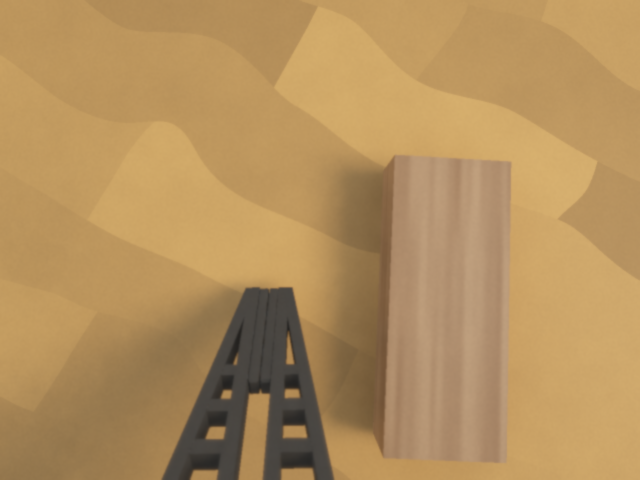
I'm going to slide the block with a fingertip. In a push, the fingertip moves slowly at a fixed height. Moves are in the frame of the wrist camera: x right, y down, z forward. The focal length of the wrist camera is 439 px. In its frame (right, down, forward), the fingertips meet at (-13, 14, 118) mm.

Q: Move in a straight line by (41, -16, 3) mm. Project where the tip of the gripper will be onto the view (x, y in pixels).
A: (419, 233)

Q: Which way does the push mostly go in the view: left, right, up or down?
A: right

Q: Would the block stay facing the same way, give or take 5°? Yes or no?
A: No
